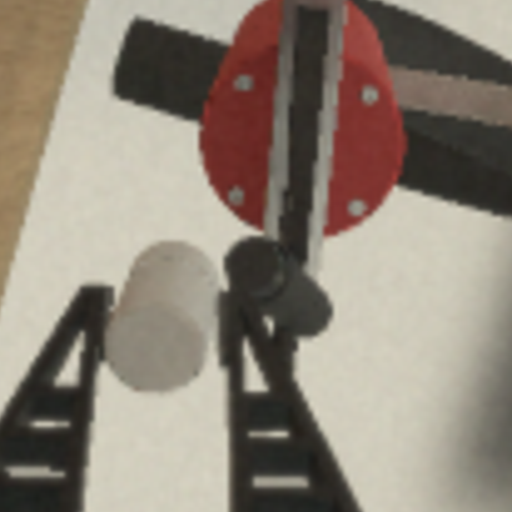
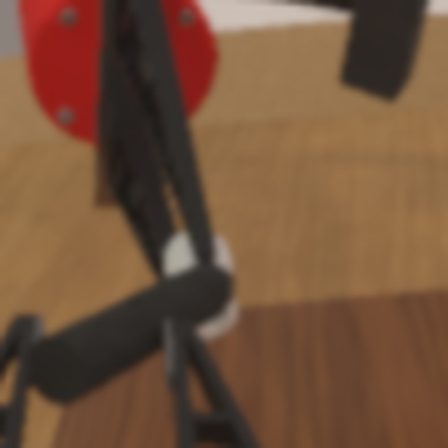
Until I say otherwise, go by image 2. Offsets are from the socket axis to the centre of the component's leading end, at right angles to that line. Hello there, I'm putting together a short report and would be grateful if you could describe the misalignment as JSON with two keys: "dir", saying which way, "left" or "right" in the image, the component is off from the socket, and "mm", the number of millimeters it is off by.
{"dir": "right", "mm": 3.0}
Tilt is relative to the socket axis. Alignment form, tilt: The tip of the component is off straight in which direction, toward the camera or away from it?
The tip is off straight by 19° away from the camera.
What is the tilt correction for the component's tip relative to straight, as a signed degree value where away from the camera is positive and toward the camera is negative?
-19°
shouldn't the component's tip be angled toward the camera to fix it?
yes
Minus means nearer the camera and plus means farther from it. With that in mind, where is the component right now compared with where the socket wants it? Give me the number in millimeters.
-11.1 mm
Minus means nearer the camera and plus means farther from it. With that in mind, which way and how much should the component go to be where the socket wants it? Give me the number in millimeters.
+11.1 mm
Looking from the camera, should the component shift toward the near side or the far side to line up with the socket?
Far side
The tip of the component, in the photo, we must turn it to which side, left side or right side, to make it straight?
left
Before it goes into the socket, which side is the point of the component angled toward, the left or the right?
It's angled toward the right.
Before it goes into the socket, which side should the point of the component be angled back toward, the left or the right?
It should be angled back toward the left.
